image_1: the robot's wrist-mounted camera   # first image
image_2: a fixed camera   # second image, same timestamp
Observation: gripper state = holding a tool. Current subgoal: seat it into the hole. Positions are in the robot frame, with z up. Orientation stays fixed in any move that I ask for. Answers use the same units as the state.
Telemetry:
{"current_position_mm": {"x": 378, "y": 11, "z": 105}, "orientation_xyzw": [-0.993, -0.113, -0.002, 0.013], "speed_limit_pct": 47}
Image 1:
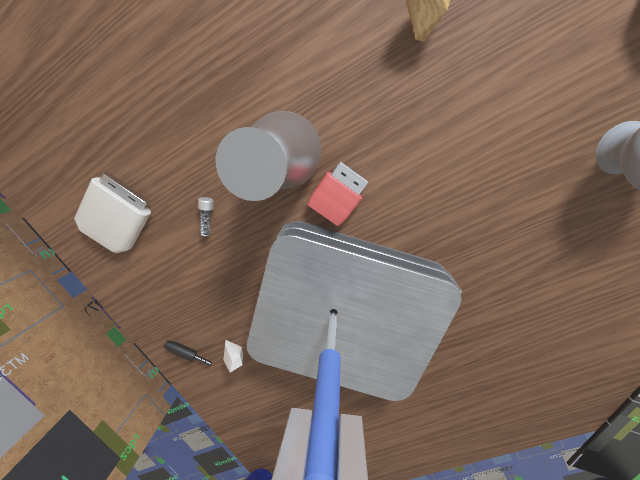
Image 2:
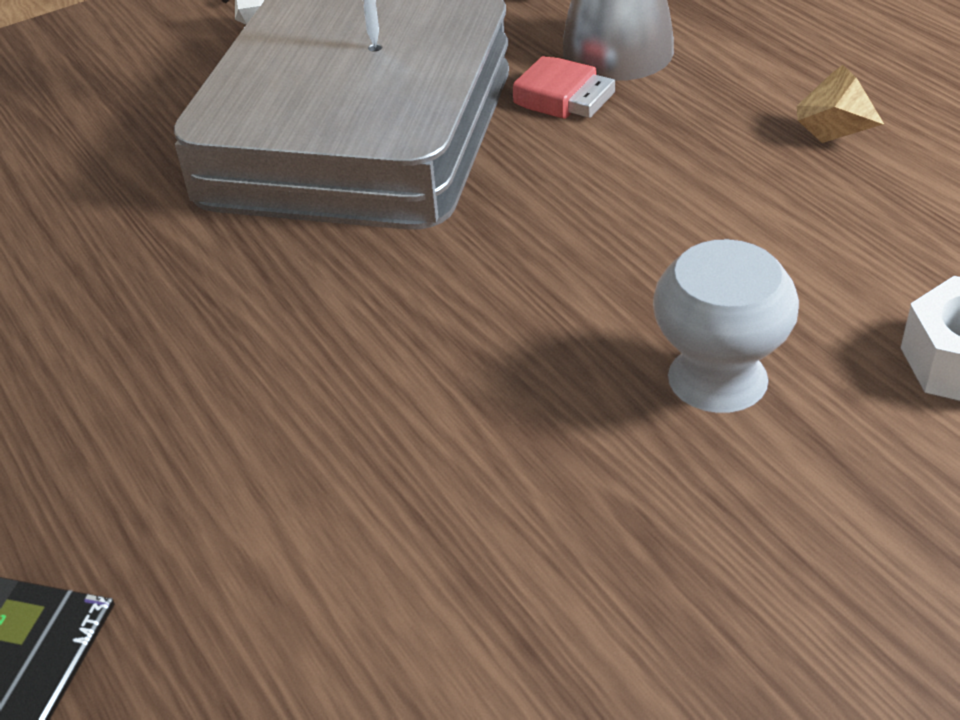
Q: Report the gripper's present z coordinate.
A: 105
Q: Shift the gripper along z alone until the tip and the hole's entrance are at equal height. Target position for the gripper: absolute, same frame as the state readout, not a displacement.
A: {"x": 378, "y": 11, "z": 105}
